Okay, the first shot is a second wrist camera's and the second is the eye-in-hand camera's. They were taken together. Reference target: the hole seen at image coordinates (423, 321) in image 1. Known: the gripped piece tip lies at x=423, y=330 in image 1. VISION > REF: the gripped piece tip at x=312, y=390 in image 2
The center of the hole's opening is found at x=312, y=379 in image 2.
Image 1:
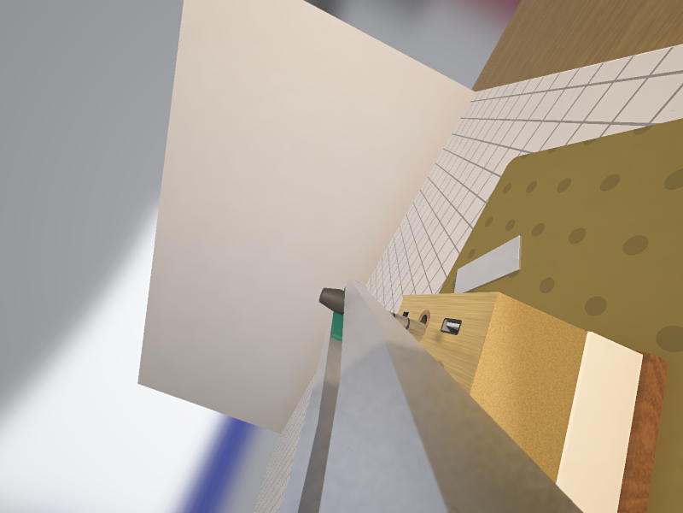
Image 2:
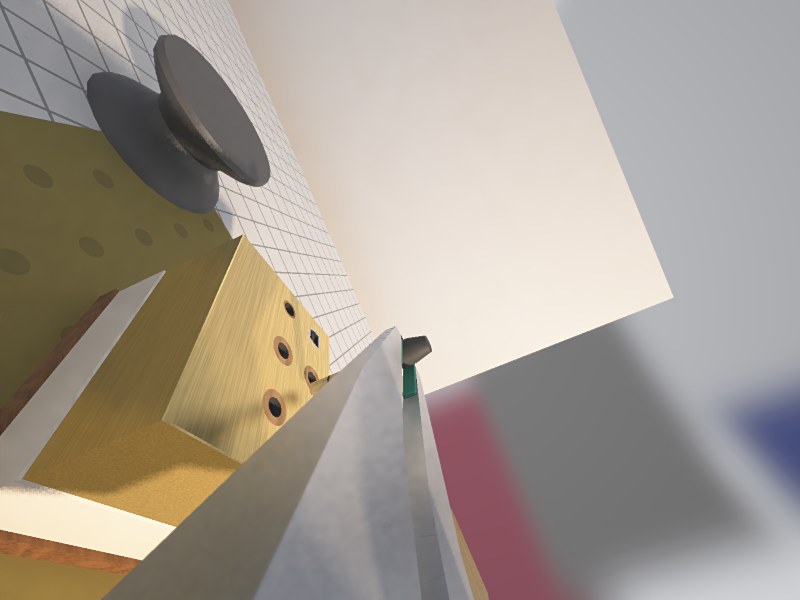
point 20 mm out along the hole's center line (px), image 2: x=353, y=362
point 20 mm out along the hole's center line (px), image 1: x=388, y=306
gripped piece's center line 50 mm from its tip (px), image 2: x=425, y=344
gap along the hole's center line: 3.8 mm

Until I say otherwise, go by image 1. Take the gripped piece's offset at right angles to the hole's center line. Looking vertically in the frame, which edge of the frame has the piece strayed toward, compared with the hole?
The bottom edge
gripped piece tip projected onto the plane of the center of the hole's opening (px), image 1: x=430, y=333

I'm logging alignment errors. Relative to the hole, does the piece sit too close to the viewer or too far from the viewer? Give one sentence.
It sits too close to the viewer.

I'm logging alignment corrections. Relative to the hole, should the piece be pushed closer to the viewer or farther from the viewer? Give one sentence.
It should be pushed farther from the viewer.
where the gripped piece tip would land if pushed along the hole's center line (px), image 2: x=304, y=394
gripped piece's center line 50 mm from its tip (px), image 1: x=323, y=295

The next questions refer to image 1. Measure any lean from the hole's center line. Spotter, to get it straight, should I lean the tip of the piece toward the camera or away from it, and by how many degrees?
Toward the camera, 3.2°
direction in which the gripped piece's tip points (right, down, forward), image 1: [0.92, 0.35, 0.17]

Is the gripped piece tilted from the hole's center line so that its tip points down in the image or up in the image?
up

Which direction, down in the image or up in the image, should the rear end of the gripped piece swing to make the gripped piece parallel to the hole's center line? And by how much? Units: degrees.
up, 3.0°

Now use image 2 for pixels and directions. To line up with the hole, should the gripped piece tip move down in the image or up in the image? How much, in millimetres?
up, 4.5 mm

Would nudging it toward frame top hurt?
No
